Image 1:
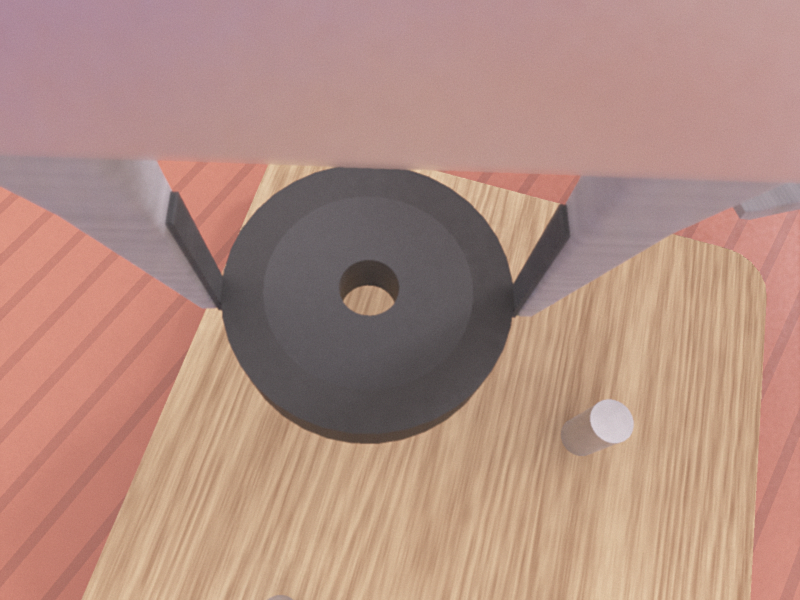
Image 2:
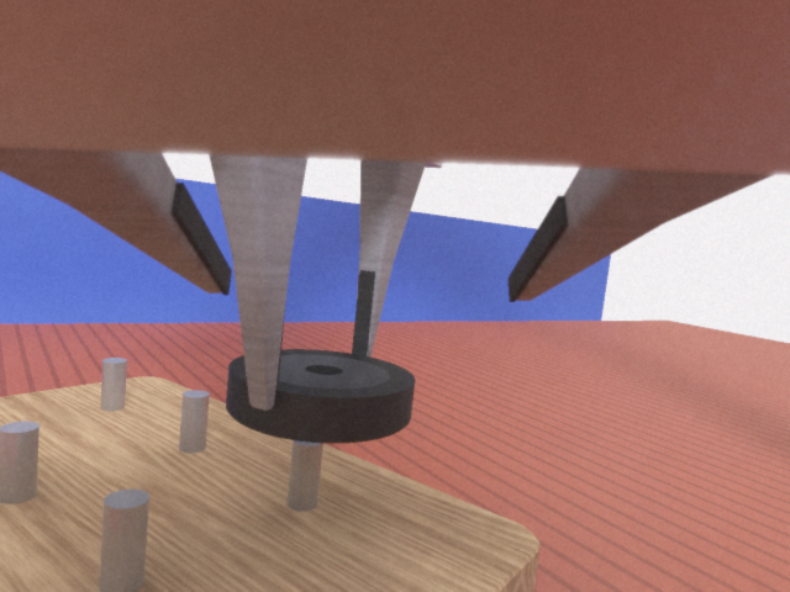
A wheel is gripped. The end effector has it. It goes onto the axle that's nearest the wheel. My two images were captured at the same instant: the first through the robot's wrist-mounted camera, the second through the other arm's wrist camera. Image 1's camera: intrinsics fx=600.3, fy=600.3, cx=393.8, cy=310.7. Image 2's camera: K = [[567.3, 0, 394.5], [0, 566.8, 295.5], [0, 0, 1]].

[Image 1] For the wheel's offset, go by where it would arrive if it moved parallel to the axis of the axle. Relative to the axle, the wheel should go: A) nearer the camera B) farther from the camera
A
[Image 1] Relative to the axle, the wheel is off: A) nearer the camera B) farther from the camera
B
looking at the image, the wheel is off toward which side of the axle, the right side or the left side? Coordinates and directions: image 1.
the right side
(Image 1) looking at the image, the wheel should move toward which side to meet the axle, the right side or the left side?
the left side
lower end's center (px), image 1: [368, 310]
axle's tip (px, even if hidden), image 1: [355, 347]
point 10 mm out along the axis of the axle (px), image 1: [354, 331]
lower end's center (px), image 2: [320, 410]
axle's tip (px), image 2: [308, 440]
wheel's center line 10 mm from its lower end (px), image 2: [323, 374]
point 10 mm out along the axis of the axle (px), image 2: [311, 406]
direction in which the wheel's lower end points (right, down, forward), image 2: [-0.11, 0.99, 0.11]
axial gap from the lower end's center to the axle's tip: 10 mm
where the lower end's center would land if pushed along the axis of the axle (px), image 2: [316, 446]
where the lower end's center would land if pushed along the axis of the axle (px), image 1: [368, 328]
